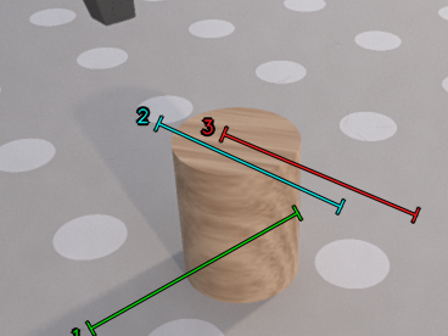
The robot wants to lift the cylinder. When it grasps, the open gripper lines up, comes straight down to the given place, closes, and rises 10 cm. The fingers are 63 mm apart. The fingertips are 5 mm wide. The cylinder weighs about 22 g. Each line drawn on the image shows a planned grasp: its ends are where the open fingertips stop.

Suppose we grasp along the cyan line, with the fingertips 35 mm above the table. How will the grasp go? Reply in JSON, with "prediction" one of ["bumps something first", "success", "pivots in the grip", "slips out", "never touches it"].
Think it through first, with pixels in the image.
Open fingertips: (158, 123) and (340, 206)
Way in: clear.
The fingers overlap it by 8 mm from their tips.
Width at the pads: 32 mm
Once gripped, the pads press on it head-on.
Weight: about 22 g
Center of mass: (239, 205), 2 mm horizontally from the middle of where it's gripped
The pads can hold that.
Answer: {"prediction": "success"}
